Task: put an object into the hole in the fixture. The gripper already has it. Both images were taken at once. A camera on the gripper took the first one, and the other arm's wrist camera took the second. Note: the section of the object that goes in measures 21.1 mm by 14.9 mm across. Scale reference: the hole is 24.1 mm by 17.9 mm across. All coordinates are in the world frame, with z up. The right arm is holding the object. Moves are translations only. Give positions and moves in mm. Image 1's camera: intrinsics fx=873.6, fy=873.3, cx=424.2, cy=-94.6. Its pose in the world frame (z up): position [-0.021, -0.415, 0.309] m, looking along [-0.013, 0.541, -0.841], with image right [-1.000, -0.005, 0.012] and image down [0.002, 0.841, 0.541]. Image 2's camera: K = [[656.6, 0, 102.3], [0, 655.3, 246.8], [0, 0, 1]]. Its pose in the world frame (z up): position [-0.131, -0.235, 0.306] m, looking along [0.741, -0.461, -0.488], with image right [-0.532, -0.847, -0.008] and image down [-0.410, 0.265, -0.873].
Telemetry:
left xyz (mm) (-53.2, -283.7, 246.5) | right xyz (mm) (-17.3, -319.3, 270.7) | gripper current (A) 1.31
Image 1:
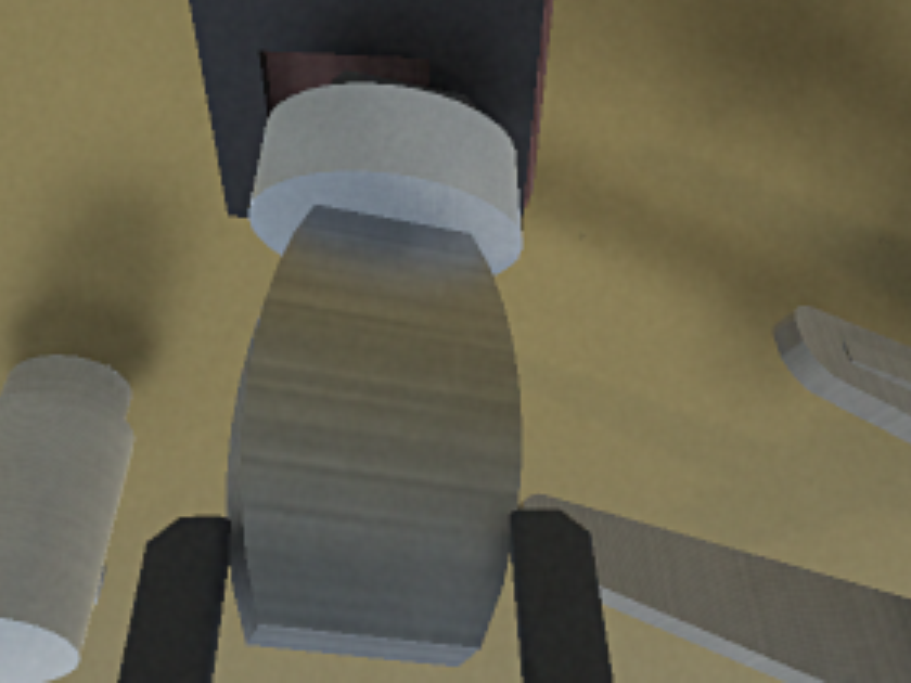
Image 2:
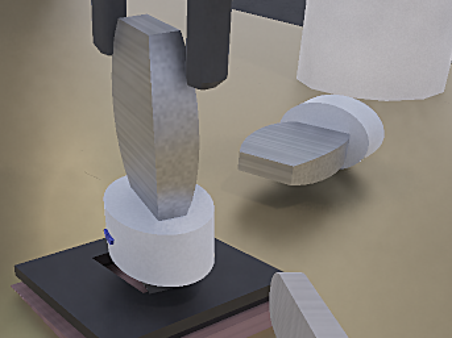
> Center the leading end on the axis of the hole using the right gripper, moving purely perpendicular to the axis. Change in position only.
(7.1, 0.0, -0.5)
